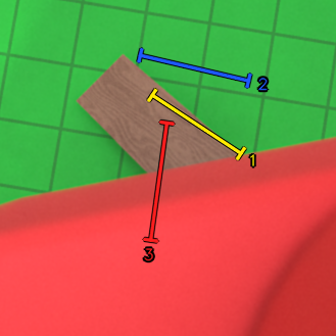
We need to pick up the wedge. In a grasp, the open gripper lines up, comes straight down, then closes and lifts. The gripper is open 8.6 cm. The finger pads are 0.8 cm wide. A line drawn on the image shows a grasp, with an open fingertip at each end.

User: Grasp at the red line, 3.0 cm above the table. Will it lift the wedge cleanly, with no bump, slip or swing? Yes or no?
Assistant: No
